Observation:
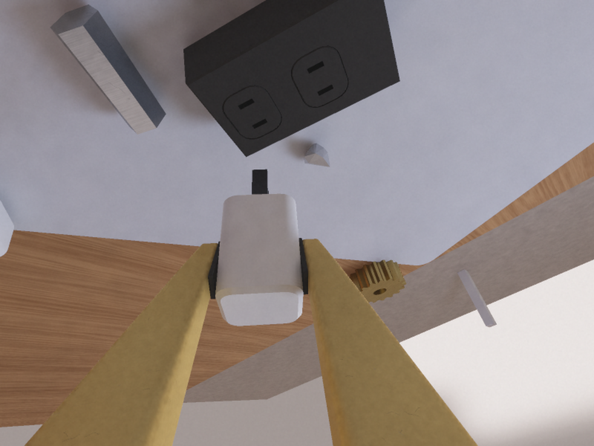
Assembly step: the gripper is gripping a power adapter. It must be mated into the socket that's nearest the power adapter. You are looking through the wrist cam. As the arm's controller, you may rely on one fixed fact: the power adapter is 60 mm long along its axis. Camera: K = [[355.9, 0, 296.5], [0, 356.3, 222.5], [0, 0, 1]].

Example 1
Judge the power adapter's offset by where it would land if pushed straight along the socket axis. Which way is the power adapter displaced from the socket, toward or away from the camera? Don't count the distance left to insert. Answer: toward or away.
away

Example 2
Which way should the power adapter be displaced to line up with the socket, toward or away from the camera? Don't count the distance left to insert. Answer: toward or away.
toward

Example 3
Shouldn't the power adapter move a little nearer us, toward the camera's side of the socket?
Yes

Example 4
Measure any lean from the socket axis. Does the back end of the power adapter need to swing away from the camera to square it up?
Yes

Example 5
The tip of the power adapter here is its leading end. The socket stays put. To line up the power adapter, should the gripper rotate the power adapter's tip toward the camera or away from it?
Rotate the tip 4° toward the camera.

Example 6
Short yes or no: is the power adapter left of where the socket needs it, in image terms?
Yes

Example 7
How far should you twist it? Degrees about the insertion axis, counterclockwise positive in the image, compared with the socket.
+25

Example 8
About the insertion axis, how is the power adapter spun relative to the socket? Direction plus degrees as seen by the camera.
CW 25°

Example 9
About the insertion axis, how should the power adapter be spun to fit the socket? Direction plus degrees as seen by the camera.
CCW 25°

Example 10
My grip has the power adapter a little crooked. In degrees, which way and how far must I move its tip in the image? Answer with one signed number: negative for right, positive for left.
8°

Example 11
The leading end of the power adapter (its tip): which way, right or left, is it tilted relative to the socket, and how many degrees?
Right, 8°
